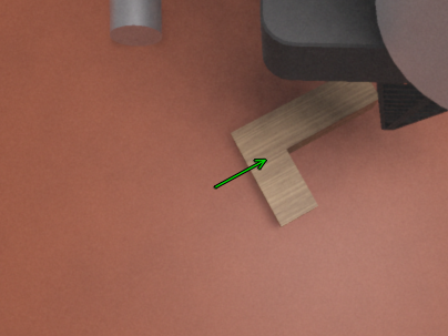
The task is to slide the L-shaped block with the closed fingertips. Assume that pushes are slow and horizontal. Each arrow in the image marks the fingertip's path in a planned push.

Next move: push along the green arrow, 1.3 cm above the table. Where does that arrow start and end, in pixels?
From (215, 187) to (265, 160)

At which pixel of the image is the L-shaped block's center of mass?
(298, 140)

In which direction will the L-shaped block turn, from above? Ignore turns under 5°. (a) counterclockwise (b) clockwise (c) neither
c
